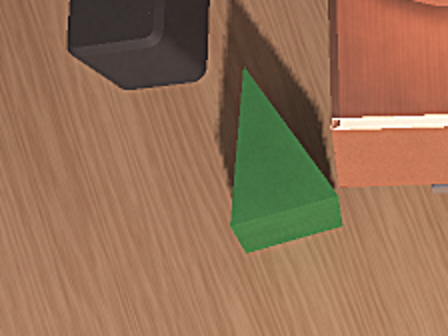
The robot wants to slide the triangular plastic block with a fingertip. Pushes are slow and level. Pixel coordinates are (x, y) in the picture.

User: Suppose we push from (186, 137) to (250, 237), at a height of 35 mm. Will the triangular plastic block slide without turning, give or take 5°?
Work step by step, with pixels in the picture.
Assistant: In the picture, it goes mostly down.
The center of mass is at (276, 179). Projected to the push's height, it's at (272, 167).
The push's line passes left of the center of mass.
Pushing down, left of the center of mass, turns it counterclockwise.
Answer: No
